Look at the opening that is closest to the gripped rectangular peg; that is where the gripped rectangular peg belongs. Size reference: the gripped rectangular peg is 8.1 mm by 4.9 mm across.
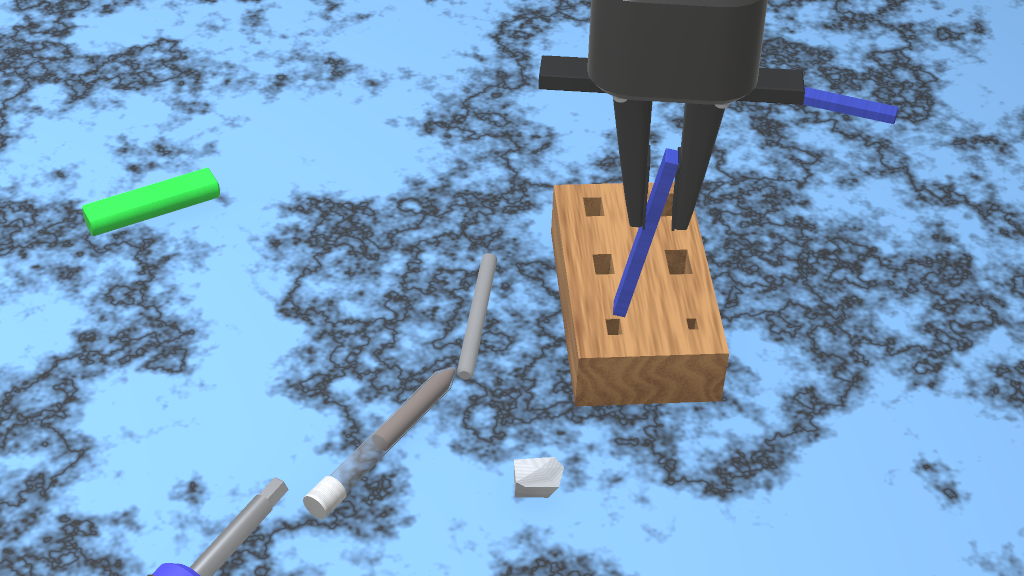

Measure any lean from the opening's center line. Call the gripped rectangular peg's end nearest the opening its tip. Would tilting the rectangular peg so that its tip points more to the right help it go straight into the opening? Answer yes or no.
yes

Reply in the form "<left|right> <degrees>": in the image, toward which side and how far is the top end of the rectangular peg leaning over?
right 10

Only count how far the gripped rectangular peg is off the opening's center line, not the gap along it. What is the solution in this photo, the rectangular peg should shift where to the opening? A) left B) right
A

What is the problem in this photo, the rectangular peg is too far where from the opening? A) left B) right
B

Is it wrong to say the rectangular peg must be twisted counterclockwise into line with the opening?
No

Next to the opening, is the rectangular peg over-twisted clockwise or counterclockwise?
clockwise
